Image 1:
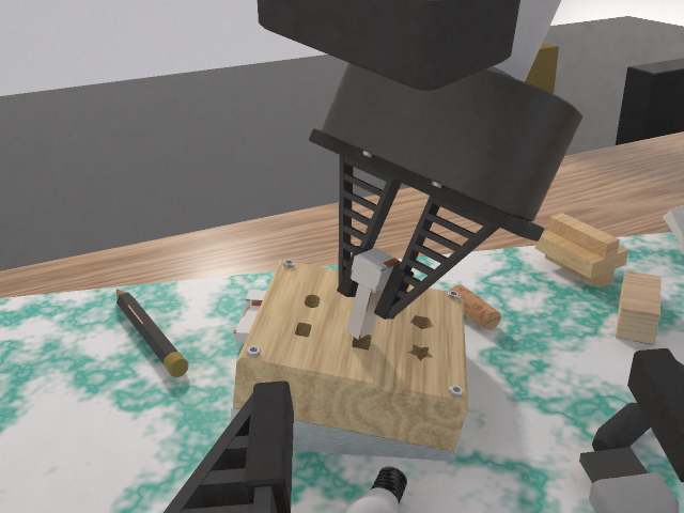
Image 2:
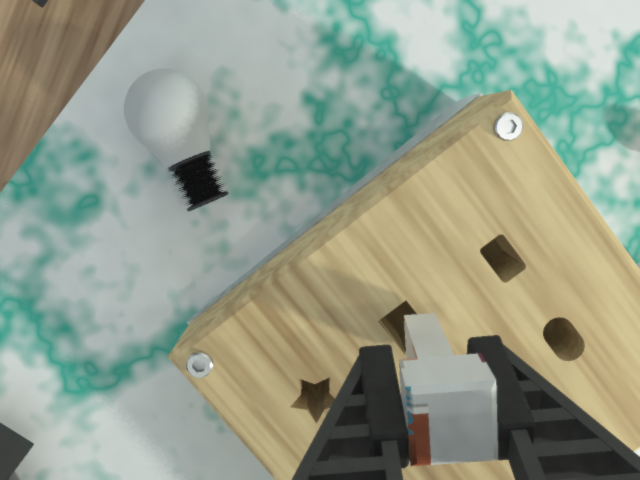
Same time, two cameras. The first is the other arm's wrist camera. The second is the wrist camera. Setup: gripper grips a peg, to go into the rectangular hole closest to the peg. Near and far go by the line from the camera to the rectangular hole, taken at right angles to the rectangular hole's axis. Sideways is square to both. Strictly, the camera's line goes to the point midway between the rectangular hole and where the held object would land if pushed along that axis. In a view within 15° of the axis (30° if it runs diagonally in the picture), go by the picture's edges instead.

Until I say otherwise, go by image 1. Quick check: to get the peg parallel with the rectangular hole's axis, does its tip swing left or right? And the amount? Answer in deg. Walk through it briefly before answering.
Tip at [359, 332]
30 mm back along its center line: [374, 274]
If it were straight, that would be at [370, 275]
The difference has a component of 3.7 px right
At about 2.39 px/mm, that's 3.7 / 2.39 = 1.5 mm
Its rear end leans asin(1.5 / 30) = 3° that way, so its tip points left
Answer: right, 3 degrees

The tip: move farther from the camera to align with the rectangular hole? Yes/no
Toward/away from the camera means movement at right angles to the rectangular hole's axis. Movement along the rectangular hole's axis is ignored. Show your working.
Image 1: tip at [359, 332], rectangular hole at [361, 340]
Image 2: tip at [420, 335], rectangular hole at [407, 329]
Let g be the gap along the axis, d the offset away from image 1's camera, and s the offset to the right in image 1
s ≈ -1.7 mm
In image 1 it looks 3.3 mm out along the axis: 0.81 g + 0.59 d = 3.3
In image 2 it looks 2.1 mm out along the axis: 0.34 g + 0.91 d + 0.22 s = 2.1
Solving: g = 2.9 mm, d = 1.6 mm
Answer: no

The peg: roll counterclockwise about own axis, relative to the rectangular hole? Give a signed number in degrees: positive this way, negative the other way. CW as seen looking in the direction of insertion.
-33

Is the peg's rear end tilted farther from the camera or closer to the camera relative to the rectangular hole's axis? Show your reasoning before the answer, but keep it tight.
Tip at [359, 332]
30 mm back along its center line: [374, 274]
If it were straight, that would be at [370, 275]
The difference has a component of 1.3 px farther from the camera
At about 1.21 px/mm, that's 1.3 / 1.21 = 1.1 mm
Its rear end leans asin(1.1 / 30) = 2° that way, so its tip points closer to the camera
Answer: farther
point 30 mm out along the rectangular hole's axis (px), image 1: [373, 283]
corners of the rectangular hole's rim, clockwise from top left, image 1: [354, 331], [371, 335], [369, 350], [351, 346]
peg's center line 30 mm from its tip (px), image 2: [444, 401]
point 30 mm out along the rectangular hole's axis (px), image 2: [431, 383]
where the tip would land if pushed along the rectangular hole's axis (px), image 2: [418, 331]
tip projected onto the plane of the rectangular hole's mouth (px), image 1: [358, 337]

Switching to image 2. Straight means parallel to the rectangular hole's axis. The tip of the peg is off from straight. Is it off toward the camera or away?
toward
